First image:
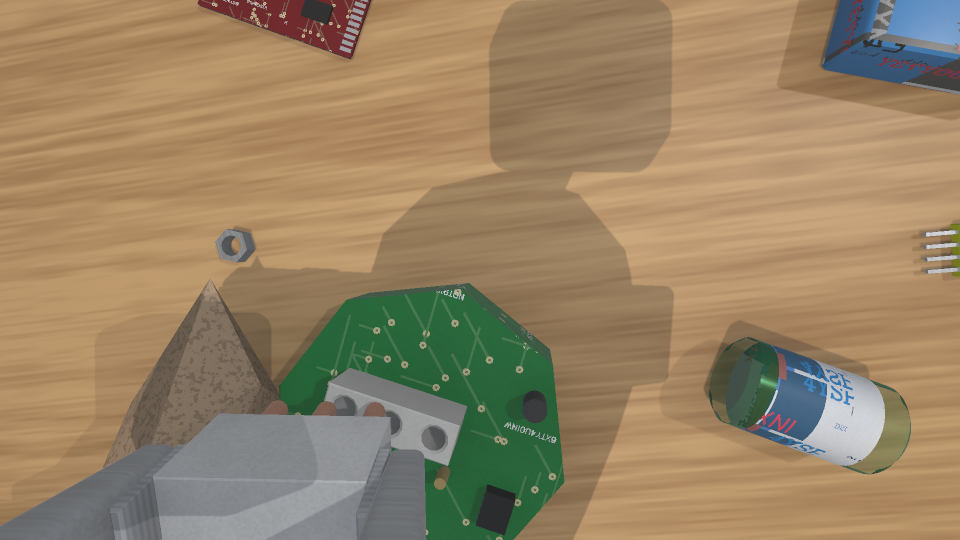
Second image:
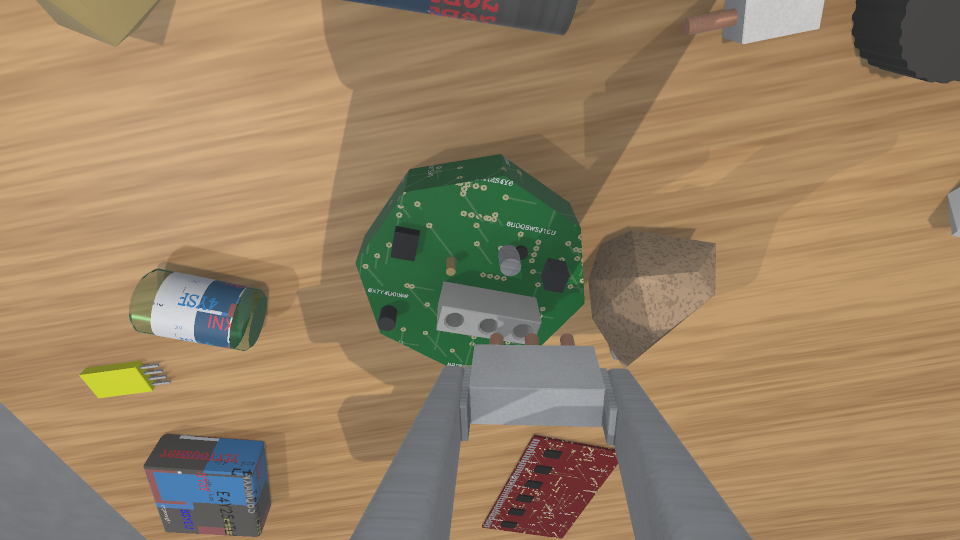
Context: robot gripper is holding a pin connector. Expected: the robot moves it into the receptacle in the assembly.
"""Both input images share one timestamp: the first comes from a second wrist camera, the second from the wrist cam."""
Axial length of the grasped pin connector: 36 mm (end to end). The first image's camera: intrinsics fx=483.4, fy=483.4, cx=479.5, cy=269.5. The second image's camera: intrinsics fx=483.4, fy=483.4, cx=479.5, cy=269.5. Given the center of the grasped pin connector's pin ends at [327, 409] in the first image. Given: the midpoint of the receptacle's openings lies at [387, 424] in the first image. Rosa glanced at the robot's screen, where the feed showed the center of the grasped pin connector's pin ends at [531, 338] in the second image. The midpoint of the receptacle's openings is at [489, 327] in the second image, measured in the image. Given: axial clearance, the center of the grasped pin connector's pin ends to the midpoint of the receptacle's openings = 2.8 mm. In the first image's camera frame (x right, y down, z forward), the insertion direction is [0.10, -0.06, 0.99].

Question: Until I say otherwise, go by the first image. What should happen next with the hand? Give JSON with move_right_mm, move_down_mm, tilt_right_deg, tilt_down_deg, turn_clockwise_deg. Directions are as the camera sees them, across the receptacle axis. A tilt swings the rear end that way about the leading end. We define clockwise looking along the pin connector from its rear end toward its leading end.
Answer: {"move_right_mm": 14.4, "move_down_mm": 4.2, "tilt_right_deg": -5, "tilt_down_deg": -10, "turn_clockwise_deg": 15}
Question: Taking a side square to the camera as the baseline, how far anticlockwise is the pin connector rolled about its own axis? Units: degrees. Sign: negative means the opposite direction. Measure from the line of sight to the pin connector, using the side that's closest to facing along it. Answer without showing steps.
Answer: 32.1
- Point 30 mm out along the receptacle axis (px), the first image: [341, 483]
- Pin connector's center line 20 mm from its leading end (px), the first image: [296, 458]
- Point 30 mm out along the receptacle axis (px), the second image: [494, 393]
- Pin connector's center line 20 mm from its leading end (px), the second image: [533, 373]
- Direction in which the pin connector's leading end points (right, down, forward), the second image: [0.06, -0.40, 0.91]
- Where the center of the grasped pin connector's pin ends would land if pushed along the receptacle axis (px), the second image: [530, 333]
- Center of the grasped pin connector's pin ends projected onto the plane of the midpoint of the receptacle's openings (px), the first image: [331, 406]
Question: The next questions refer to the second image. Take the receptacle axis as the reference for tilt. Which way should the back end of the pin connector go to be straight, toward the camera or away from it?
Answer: Away from the camera, by 10.0°.
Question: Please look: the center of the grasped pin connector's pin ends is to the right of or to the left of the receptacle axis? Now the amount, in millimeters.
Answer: 14.0 mm right
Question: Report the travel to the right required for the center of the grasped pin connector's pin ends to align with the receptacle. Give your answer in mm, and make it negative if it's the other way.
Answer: -14.0
